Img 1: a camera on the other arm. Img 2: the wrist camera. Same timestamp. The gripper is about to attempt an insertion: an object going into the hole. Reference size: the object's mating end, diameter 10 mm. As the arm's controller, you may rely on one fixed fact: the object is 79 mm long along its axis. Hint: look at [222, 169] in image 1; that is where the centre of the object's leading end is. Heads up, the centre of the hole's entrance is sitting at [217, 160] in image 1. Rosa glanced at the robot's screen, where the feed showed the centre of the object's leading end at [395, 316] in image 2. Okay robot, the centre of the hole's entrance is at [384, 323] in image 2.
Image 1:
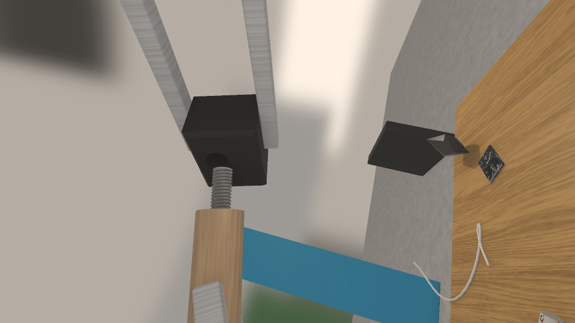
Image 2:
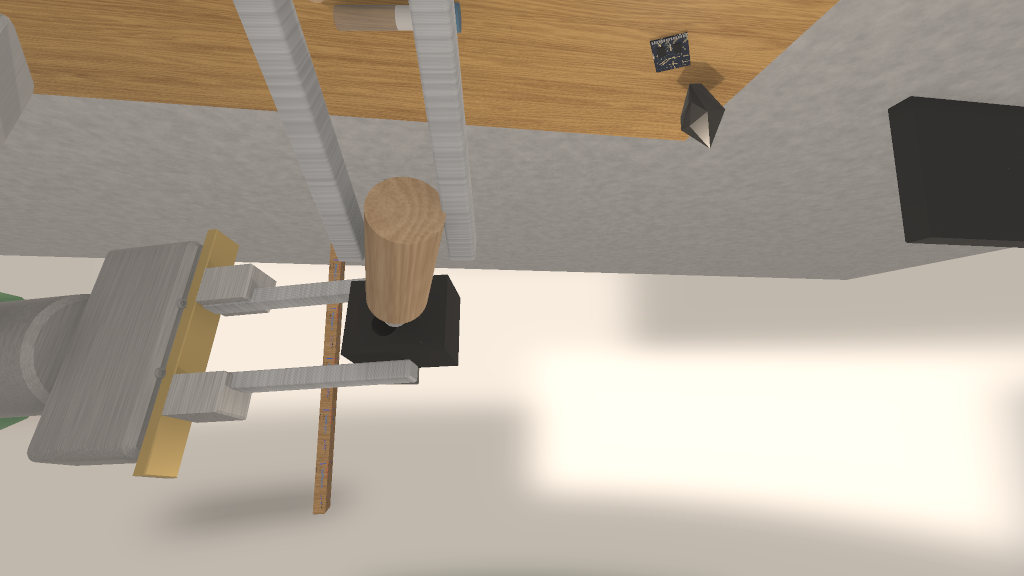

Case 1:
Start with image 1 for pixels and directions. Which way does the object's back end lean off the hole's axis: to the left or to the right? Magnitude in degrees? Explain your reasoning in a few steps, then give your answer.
Tip at [222, 169]
30 mm back along its center line: [219, 230]
If it were straight, that would be at [212, 224]
The difference has a component of 8.4 px to the right
At about 2.28 px/mm, that's 8.4 / 2.28 = 3.7 mm
Its back end leans asin(3.7 / 30) = 7° that way, so its tip points to the left
So: 7 degrees right

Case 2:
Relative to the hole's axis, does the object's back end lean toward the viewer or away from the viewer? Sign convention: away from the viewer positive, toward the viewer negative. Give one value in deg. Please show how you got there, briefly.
If it were straight, the object would be seen about 54° from end-on
It's seen about 74° from end-on
Its back end leans 74 - 54 = 20° away from the viewer, so its tip points toward the viewer
So: +20

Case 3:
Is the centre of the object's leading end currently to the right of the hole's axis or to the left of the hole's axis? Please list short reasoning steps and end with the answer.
Tip at [222, 169], hole at [217, 160]
Gap along the axis ≈ 1.8 mm
Pushed straight in, it lands at [223, 166]
Its miss has a component of 7.3 px to the right
Scale that way ≈ 2.06 px/mm
Offset = 7.3 / 2.06 = 3.5 mm
So: Right

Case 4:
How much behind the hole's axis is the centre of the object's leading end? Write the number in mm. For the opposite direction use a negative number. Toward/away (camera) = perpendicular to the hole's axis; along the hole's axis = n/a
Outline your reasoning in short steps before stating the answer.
Image 1: tip at [222, 169], hole at [217, 160]
Image 2: tip at [395, 316], hole at [384, 323]
Let g be the gap along the axis, d the offset away from image 1's camera, and s the offset to the right in image 1
s ≈ 3.5 mm
In image 1 it looks 3.8 mm out along the axis: 0.79 g + 0.61 d - 0.01 s = 3.8
In image 2 it looks -1.0 mm out along the axis: 0.5 g - 0.79 d + 0.36 s = -1.0
Solving: g = 1.8 mm, d = 4.0 mm
So: +4.0
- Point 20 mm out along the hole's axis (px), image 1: [210, 195]
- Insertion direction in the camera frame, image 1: [-0.01, -0.77, 0.64]
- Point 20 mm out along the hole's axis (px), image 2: [365, 304]
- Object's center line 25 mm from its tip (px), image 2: [397, 291]
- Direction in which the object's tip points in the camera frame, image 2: [-0.26, 0.43, 0.87]
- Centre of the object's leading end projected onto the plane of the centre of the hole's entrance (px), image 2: [396, 317]
